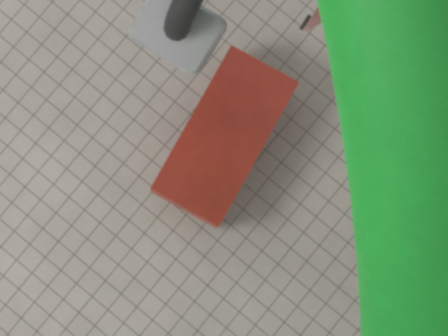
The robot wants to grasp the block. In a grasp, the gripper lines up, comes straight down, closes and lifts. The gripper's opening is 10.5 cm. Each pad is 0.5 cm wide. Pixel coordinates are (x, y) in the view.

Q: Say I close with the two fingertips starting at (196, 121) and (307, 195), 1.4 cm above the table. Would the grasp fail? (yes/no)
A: yes
